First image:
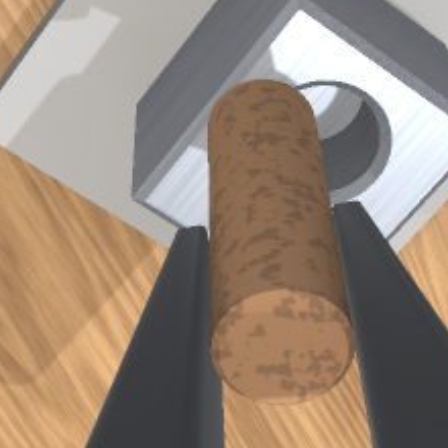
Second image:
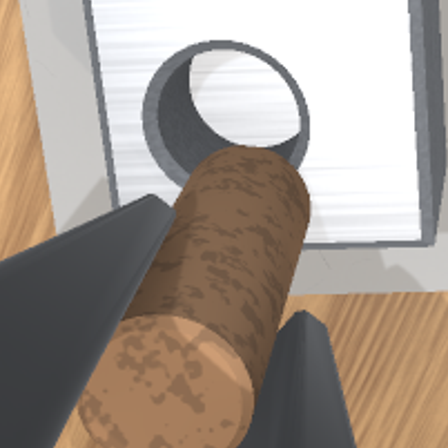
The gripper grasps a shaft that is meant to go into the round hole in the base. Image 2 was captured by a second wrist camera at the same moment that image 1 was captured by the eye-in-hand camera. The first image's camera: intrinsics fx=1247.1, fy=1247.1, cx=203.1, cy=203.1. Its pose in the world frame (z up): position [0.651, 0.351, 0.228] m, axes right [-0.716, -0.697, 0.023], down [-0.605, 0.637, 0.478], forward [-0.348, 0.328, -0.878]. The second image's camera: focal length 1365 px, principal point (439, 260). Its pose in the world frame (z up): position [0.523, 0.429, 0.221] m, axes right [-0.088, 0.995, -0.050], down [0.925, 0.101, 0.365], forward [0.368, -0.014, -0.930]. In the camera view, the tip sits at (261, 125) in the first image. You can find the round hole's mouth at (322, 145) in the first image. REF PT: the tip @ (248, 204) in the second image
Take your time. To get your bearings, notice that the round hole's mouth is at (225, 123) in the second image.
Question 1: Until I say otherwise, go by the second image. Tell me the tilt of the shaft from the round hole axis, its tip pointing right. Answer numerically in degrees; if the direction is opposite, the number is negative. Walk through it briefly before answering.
Tip at (248, 204)
50 mm back along its center line: (177, 367)
If it were straight, that would be at (156, 371)
The difference has a component of 21.2 px right
At about 10.11 px/mm, that's 21.2 / 10.11 = 2.1 mm
Its back end leans asin(2.1 / 50) = 2° that way, so its tip points left
=> -2
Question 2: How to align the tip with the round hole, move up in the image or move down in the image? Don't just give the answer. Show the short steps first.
Tip at (248, 204), round hole at (225, 123)
Gap along the axis ≈ 2.0 mm
Pushed straight in, it lands at (251, 199)
Its miss has a component of 75.5 px down in the image
Scale that way ≈ 7.26 px/mm
Offset = 75.5 / 7.26 = 10.4 mm
=> up
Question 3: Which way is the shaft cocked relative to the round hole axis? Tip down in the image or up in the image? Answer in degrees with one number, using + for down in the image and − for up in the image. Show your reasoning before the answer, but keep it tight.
Tip at (248, 204)
50 mm back along its center line: (177, 367)
If it were straight, that would be at (156, 371)
The difference has a component of 4.6 px up in the image
At about 9.25 px/mm, that's 4.6 / 9.25 = 0.5 mm
Its back end leans asin(0.5 / 50) = 1° that way, so its tip points down in the image
=> 1
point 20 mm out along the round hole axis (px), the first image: (336, 205)
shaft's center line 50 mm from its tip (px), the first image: (280, 315)
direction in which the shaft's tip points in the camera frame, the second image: [0.01, -0.36, 0.93]
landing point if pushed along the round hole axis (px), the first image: (260, 120)
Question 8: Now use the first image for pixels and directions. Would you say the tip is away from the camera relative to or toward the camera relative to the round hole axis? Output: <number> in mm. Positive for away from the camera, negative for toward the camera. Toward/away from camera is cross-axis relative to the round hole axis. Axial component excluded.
-6.4
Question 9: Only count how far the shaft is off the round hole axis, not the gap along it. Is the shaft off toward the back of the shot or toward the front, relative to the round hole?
Toward the front
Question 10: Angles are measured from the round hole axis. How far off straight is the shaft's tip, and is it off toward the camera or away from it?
2°, toward the camera
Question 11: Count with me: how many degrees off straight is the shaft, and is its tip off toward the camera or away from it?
2 degrees, toward the camera.
